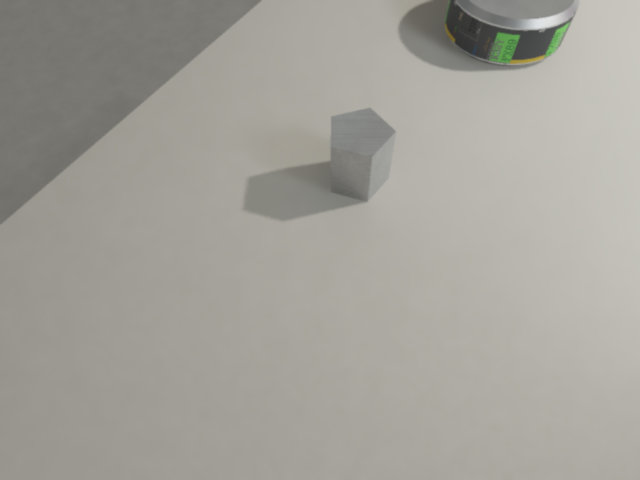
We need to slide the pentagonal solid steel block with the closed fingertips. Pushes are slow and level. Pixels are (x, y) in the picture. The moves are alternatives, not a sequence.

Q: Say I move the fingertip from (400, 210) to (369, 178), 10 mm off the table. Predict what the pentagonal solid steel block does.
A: It slides along with almost no turn.

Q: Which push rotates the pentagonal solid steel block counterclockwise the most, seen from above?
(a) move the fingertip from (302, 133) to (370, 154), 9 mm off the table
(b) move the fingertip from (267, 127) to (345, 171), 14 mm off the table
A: (b)

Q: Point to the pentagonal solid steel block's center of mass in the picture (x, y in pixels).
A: (358, 155)
